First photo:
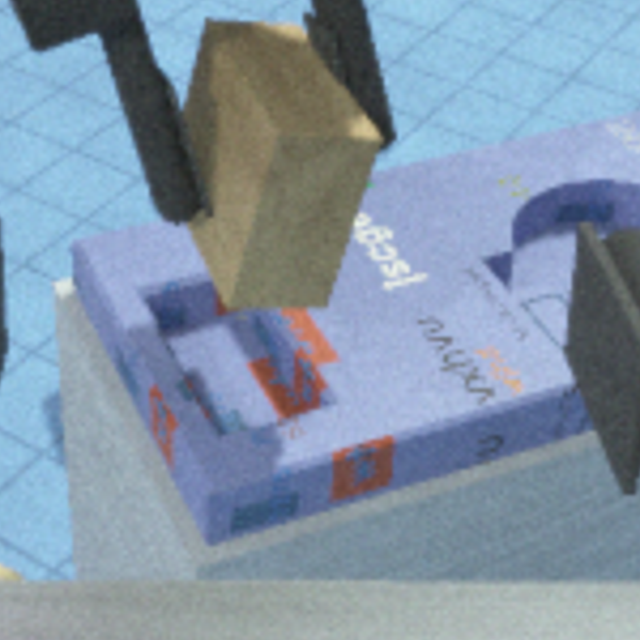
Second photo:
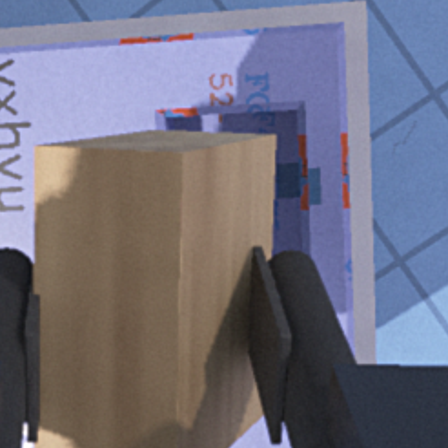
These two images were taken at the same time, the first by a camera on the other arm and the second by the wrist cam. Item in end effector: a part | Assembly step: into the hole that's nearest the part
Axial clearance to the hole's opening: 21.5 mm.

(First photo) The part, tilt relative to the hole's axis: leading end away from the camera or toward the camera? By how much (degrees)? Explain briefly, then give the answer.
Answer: If it were straight, the part would be seen about 53° from end-on
It's seen about 58° from end-on
Its tail end leans 58 - 53 = 5° away from the camera, so its leading end points toward the camera
Answer: Toward, 5°
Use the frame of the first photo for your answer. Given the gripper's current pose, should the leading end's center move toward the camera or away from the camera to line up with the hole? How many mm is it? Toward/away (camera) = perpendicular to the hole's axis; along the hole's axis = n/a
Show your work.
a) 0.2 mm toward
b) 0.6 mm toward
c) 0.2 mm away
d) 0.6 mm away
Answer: Leading end at (242, 243), hole at (232, 343)
Gap along the axis ≈ 21.5 mm
Pushed straight in, it lands at (240, 341)
Its miss has a component of 2.4 px away from the camera
Scale that way ≈ 3.71 px/mm
Offset = 2.4 / 3.71 = 0.6 mm
Answer: b
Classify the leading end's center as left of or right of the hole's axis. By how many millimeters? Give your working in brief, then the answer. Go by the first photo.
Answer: Leading end at (242, 243), hole at (232, 343)
Gap along the axis ≈ 21.5 mm
Pushed straight in, it lands at (240, 341)
Its miss has a component of 8.0 px right
Scale that way ≈ 5.69 px/mm
Offset = 8.0 / 5.69 = 1.4 mm
Answer: Right, 1.4 mm
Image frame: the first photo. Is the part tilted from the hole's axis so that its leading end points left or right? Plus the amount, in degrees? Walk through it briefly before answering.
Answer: Leading end at (242, 243)
30 mm back along its center line: (286, 87)
If it were straight, that would be at (244, 90)
The difference has a component of 41.6 px right
At about 6.38 px/mm, that's 41.6 / 6.38 = 6.5 mm
Its tail end leans asin(6.5 / 30) = 13° that way, so its leading end points left
Answer: Left, 13°
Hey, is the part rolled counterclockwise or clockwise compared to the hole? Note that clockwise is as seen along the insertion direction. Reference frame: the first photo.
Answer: Clockwise
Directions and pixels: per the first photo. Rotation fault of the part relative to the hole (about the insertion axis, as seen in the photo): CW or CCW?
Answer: CW
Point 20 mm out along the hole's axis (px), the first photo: (233, 253)
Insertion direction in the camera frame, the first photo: [-0.01, 0.80, 0.60]
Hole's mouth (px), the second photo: (235, 245)
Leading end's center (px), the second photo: (208, 271)
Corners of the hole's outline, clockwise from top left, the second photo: (163, 117), (296, 110), (306, 370), (178, 372)
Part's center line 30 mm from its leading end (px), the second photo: (113, 317)
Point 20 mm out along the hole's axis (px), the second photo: (221, 268)
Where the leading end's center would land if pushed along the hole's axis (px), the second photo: (225, 245)
